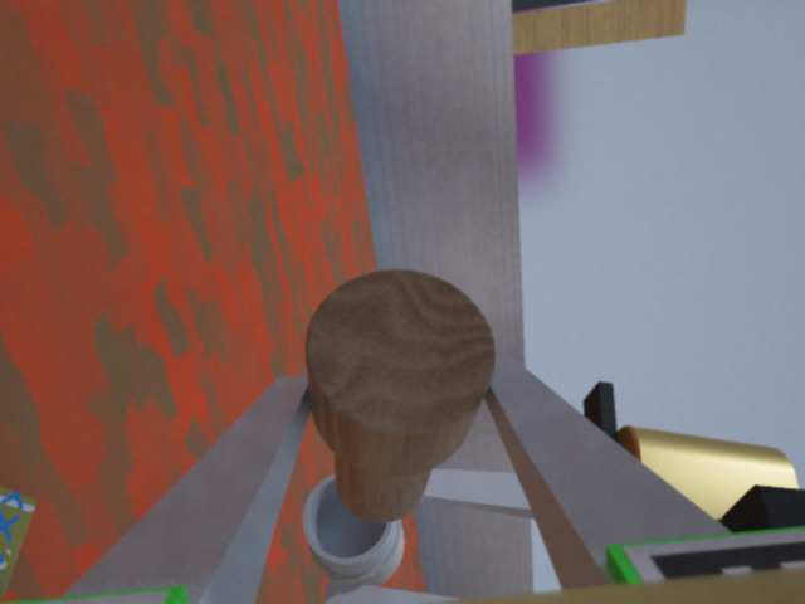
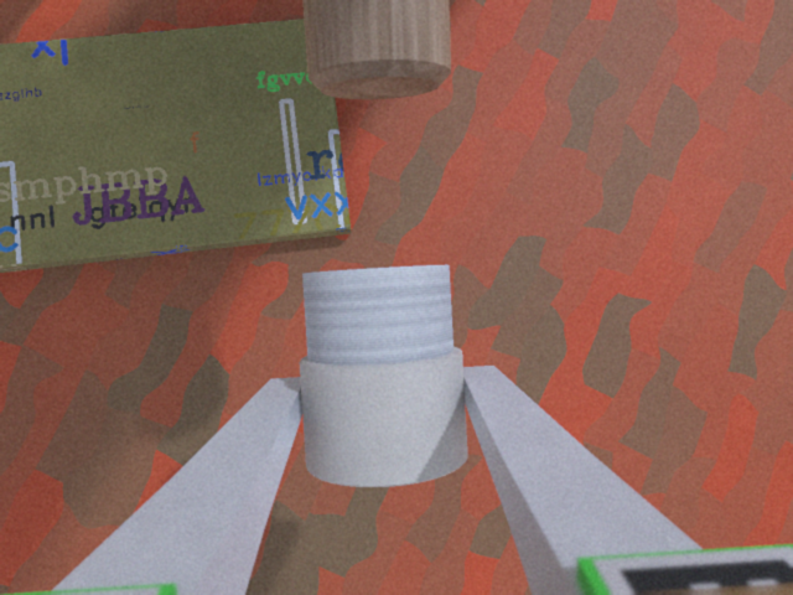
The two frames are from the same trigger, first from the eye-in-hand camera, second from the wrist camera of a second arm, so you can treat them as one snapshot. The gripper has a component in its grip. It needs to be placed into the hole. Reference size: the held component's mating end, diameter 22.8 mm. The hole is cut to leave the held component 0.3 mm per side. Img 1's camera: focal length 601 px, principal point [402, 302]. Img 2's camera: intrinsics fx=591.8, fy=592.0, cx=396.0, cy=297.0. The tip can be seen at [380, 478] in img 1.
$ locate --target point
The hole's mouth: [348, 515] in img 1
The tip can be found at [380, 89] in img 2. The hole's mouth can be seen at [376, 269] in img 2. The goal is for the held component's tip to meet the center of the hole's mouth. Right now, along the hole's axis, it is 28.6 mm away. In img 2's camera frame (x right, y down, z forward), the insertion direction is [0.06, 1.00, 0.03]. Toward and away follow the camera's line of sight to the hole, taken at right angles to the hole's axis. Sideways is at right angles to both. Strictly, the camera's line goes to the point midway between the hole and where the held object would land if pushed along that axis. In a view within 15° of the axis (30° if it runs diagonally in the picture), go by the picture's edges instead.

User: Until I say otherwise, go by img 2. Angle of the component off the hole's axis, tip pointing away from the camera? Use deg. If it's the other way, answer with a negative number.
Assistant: +7
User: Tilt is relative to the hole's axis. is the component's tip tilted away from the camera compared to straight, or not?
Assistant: yes
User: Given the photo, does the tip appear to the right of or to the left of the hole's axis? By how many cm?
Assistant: 0.25 cm right
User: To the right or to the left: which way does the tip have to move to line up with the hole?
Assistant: Left
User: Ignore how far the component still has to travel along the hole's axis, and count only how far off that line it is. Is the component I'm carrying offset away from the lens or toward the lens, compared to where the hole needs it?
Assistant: It's offset toward the lens.
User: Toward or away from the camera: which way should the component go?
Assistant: Away from the camera
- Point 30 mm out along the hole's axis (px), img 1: [333, 482]
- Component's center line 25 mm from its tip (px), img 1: [386, 441]
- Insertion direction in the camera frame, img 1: [0.05, 0.57, 0.82]
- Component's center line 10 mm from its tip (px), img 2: [377, 23]
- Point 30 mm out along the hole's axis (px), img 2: [366, 102]
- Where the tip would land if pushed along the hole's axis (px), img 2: [390, 267]
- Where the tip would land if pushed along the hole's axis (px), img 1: [388, 510]
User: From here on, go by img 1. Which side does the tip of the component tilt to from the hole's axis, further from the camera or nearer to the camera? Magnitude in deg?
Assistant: 3 deg further
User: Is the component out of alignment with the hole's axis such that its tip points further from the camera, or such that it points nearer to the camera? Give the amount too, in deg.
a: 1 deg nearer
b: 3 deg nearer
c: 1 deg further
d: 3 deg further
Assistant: d
